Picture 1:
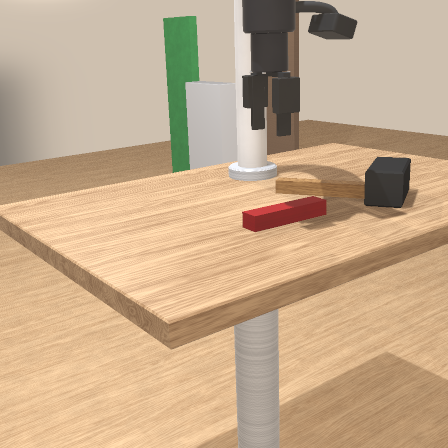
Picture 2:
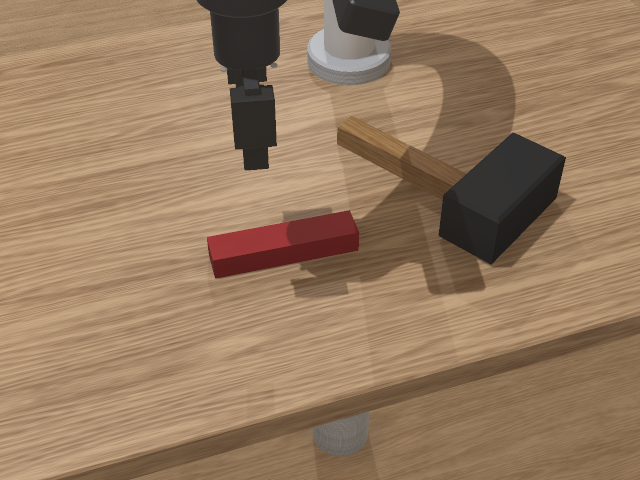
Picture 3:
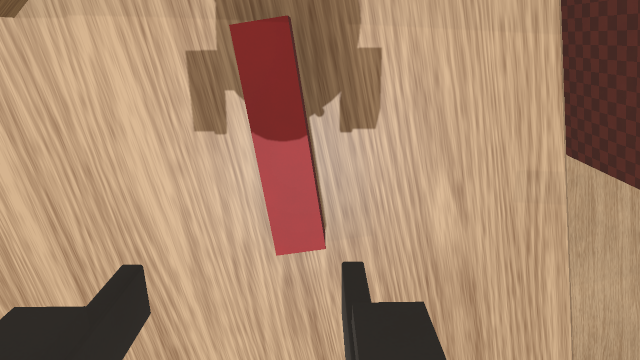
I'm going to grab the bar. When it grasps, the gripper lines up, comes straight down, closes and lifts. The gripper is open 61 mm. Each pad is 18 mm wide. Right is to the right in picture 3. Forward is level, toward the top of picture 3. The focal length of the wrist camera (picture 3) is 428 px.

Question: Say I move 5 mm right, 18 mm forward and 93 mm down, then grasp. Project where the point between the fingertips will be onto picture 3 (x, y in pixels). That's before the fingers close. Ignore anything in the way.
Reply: (282, 156)

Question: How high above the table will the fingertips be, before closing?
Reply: 32 mm

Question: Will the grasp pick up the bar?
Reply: No.

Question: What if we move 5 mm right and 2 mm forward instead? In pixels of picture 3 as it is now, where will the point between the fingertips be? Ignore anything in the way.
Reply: (260, 283)

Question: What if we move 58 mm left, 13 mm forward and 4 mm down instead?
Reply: (60, 245)
